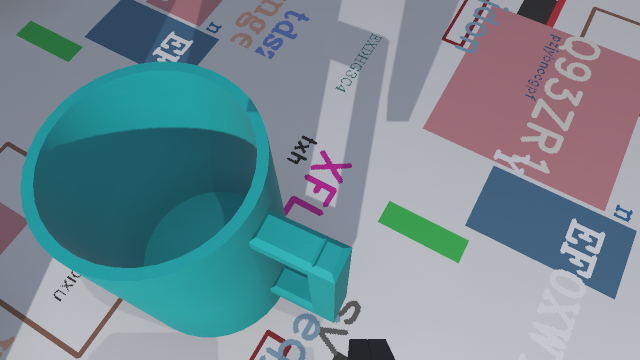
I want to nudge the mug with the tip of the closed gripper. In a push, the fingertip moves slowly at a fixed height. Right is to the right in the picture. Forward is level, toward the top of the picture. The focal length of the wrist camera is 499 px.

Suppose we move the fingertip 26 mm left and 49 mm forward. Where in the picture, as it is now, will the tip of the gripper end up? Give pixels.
(281, 190)

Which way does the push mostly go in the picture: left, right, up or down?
up

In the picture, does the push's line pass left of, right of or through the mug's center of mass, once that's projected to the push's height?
Right of it

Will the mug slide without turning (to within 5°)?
No

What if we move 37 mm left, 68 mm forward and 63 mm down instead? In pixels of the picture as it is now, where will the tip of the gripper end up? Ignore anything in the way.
(270, 211)

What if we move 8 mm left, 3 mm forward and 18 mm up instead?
(338, 330)

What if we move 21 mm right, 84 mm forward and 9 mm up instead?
(422, 83)

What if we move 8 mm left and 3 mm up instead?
(338, 349)

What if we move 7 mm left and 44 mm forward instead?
(340, 207)

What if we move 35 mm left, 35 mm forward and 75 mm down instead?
(275, 289)
